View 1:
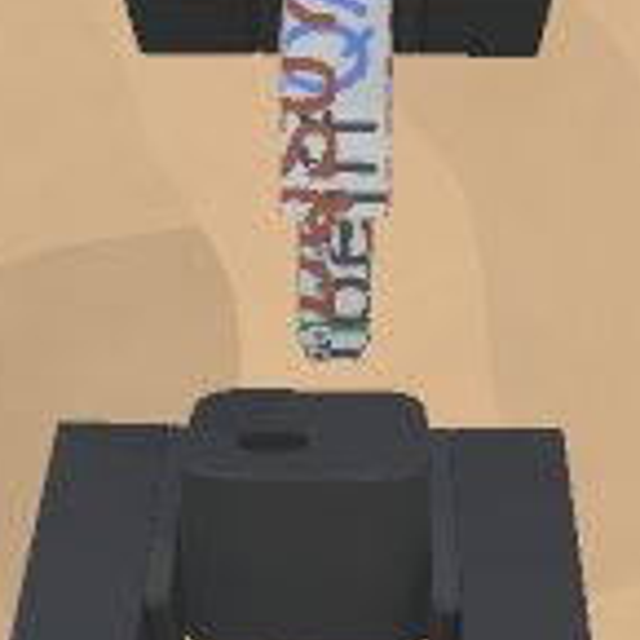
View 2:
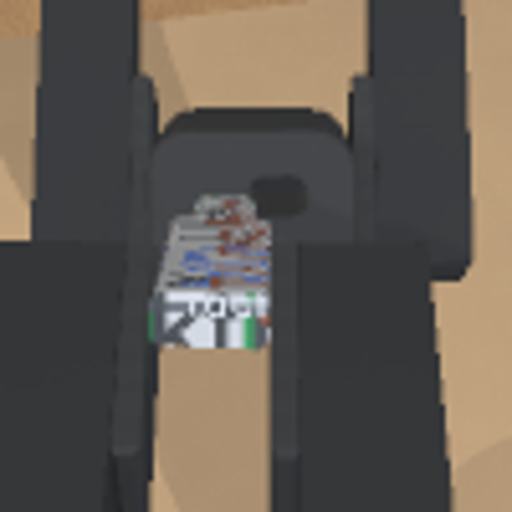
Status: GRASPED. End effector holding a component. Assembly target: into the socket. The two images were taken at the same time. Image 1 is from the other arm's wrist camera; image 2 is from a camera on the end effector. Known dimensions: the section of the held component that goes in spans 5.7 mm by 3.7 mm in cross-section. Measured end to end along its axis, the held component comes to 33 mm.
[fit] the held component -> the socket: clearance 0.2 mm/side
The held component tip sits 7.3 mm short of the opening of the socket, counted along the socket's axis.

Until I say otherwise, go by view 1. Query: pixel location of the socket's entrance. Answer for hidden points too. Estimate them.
(273, 442)

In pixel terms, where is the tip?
(333, 357)

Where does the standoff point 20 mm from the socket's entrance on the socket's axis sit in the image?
(270, 198)

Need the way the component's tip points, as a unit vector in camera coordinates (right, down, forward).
[-0.01, 0.99, 0.12]

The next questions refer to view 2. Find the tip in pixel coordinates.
(225, 209)

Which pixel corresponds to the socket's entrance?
(278, 196)

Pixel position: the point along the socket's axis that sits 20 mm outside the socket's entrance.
(279, 238)

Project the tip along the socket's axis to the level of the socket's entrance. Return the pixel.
(227, 195)

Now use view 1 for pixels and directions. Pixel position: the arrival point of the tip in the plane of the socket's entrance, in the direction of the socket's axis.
(333, 443)

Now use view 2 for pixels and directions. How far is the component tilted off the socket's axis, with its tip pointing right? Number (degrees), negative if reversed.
0

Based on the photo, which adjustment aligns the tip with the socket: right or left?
Right

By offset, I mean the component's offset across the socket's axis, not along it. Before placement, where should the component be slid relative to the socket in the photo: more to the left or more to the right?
It should be slid more to the right.

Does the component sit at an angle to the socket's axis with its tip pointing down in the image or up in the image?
Up

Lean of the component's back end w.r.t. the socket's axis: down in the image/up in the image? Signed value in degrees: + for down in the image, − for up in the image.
3

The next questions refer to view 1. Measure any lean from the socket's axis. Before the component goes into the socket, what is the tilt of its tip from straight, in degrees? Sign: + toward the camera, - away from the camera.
+3°

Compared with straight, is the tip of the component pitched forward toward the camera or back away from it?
The tip is pitched forward toward the camera.
